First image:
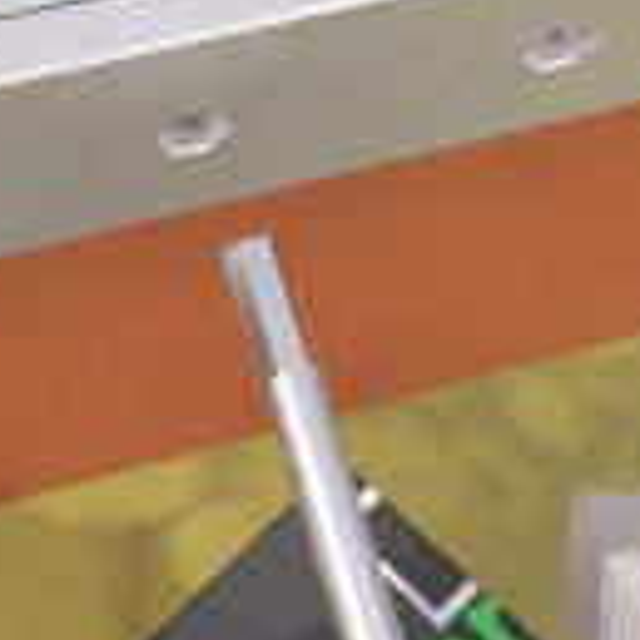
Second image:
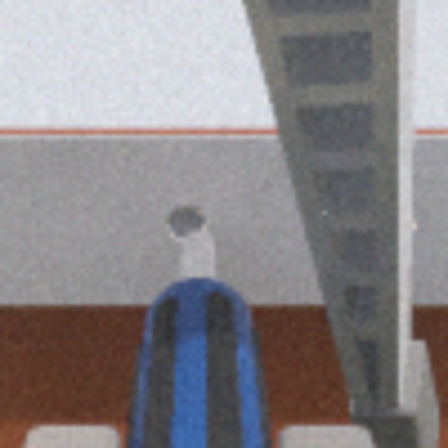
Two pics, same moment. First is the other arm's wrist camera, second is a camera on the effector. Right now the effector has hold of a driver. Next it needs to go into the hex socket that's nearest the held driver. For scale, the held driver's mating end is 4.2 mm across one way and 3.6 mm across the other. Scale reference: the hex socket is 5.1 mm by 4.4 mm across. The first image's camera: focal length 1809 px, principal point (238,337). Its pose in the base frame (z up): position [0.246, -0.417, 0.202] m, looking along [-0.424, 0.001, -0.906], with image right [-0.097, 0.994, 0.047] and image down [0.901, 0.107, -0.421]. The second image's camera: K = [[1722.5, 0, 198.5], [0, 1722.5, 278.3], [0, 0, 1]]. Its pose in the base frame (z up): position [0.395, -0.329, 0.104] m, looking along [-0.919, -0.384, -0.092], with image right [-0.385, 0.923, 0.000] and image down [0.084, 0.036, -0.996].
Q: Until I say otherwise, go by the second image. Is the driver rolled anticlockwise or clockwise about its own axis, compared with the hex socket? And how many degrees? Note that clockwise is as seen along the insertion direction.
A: Unclear from this view: somewhere between 25° clockwise and 9° anticlockwise. A closer look or another angle would help.
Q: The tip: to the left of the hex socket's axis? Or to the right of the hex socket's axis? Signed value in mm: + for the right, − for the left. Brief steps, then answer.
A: Tip at (198,243), hex socket at (187,223)
Gap along the axis ≈ 8.7 mm
Pushed straight in, it lands at (199,239)
Its miss has a component of 12.3 px to the right
Scale that way ≈ 7.28 px/mm
Offset = 12.3 / 7.28 = 1.7 mm
Answer: 1.7
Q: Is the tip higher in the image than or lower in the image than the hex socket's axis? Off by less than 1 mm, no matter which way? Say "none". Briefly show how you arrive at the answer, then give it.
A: Tip at (198,243), hex socket at (187,223)
Gap along the axis ≈ 8.7 mm
Pushed straight in, it lands at (199,239)
Its miss has a component of 15.9 px toward the bottom of the picture
Scale that way ≈ 7.27 px/mm
Offset = 15.9 / 7.27 = 2.2 mm
Answer: Lower
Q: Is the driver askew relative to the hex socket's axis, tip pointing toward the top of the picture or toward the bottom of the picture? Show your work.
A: Tip at (198,243)
50 mm back along its center line: (198,355)
If it were straight, that would be at (196,278)
The difference has a component of 77.9 px toward the bottom of the picture
At about 9.56 px/mm, that's 77.9 / 9.56 = 8.1 mm
Its rear end leans asin(8.1 / 50) = 9° that way, so its tip points toward the top of the picture
Answer: Up
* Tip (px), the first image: (249,246)
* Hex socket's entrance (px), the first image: (193,134)
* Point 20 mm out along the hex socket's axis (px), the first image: (276,381)
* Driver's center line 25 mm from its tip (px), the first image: (354,585)
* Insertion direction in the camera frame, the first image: [-0.29, -0.87, 0.39]
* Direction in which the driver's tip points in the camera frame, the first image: [-0.28, -0.93, 0.24]
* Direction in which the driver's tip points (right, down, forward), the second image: [0.00, -0.25, 0.97]
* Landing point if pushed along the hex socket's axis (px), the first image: (214,144)
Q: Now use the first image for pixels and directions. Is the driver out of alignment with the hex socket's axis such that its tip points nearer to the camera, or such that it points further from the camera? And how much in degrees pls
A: Nearer, 9°
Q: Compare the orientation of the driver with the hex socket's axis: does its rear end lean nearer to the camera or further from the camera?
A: Further
